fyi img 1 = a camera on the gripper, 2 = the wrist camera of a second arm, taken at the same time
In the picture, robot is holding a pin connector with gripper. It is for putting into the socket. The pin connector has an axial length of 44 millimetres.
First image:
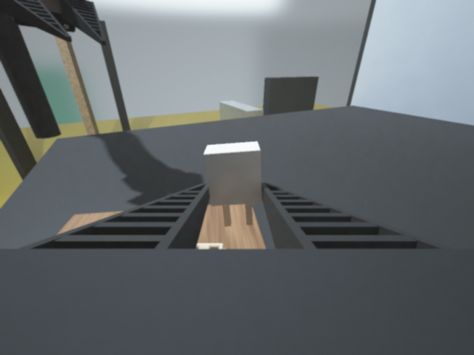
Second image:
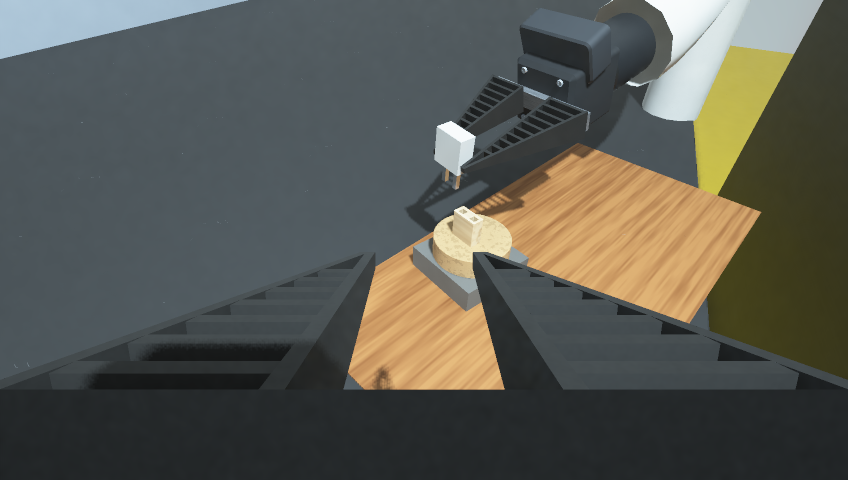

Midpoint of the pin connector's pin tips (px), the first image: [238, 223]
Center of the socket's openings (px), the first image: [203, 249]
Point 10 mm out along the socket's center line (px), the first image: [202, 236]
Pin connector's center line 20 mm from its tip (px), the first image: [236, 192]
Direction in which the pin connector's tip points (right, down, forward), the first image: [0.08, 0.90, 0.43]
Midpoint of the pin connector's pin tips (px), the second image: [450, 183]
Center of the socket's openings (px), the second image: [468, 214]
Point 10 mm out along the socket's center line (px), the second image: [469, 203]
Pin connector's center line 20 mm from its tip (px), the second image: [452, 161]
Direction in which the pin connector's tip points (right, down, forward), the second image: [-0.05, 0.72, 0.69]
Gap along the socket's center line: 17.4 mm
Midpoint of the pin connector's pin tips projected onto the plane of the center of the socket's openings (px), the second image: [448, 203]
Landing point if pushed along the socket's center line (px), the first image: [238, 246]
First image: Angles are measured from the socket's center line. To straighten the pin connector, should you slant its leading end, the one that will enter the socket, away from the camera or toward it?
away
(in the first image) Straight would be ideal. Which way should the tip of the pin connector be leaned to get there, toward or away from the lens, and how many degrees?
Away from the lens, 3°
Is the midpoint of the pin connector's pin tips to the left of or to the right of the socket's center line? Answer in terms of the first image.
Right
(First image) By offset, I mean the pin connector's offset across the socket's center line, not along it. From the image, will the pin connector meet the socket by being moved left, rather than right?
Yes
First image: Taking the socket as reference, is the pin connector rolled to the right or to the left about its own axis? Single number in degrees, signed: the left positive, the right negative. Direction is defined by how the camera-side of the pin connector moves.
0
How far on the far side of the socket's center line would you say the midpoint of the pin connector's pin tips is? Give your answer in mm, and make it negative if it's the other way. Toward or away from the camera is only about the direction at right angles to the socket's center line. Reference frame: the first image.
+0.3
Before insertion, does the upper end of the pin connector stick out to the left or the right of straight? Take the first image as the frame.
left
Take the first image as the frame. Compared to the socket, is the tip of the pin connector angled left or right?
Right.
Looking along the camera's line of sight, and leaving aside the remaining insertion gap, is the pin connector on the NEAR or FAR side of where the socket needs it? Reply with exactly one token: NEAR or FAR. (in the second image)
FAR
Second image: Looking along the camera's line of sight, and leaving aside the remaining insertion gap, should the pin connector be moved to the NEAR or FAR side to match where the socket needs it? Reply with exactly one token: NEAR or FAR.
NEAR
